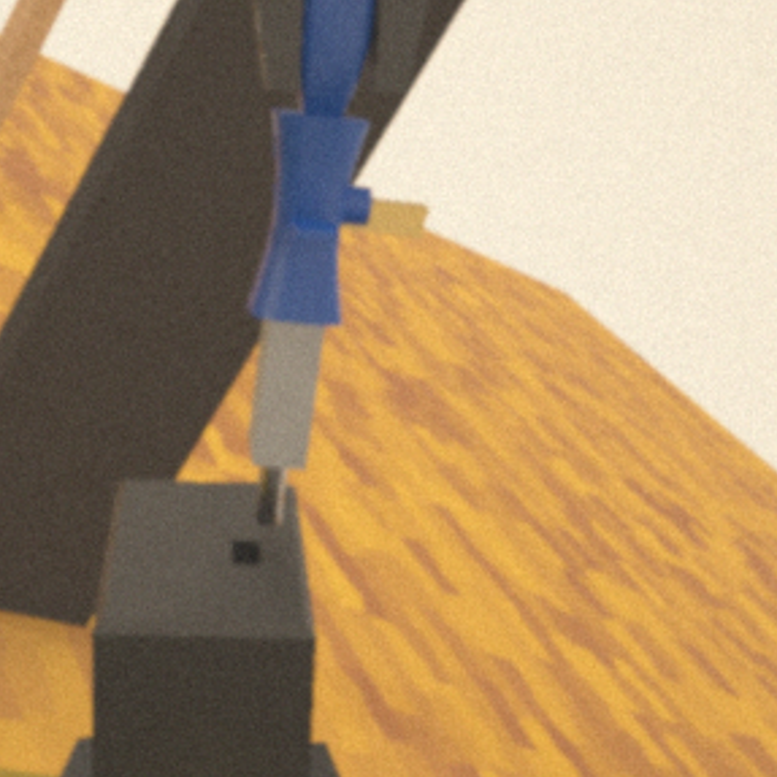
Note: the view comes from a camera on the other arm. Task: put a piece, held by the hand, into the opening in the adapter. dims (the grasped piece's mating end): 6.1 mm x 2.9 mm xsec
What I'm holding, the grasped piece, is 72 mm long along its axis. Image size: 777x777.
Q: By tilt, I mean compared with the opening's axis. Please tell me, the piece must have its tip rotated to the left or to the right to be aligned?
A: To the right.

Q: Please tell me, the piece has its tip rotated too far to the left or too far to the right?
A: Too far to the left.

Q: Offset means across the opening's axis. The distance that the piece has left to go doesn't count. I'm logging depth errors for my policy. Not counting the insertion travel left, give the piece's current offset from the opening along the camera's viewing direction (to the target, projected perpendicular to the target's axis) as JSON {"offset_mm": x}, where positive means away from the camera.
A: {"offset_mm": 4}

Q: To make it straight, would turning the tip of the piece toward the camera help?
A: No

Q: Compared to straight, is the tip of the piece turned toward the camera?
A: Yes

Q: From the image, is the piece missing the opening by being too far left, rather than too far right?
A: No

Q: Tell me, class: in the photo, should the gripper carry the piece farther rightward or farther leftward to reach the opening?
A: It should carry it farther leftward.

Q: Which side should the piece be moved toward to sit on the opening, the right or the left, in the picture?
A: left
